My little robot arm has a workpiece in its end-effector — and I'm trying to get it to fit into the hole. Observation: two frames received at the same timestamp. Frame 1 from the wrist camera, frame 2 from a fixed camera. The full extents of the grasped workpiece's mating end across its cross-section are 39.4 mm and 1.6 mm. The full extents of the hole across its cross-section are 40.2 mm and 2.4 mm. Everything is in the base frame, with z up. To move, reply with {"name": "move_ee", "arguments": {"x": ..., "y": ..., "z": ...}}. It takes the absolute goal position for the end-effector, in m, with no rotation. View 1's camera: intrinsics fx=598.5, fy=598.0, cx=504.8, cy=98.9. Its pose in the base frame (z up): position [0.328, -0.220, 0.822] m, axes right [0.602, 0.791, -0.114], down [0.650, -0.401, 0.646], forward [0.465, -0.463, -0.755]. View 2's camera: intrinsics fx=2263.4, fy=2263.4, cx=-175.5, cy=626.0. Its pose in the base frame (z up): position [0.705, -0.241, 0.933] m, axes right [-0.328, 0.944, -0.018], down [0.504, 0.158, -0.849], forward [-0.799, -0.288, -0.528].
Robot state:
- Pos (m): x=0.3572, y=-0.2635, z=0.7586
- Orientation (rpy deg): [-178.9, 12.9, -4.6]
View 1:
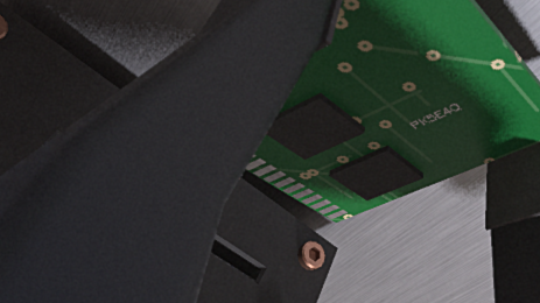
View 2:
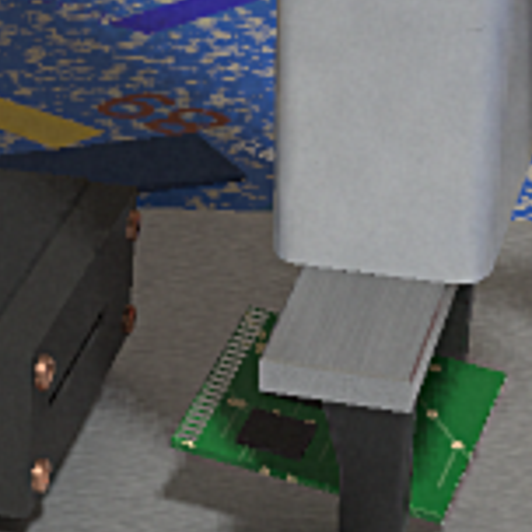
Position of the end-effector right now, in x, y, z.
x=0.3572, y=-0.2635, z=0.7586
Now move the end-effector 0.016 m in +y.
{"name": "move_ee", "arguments": {"x": 0.3572, "y": -0.2475, "z": 0.7586}}
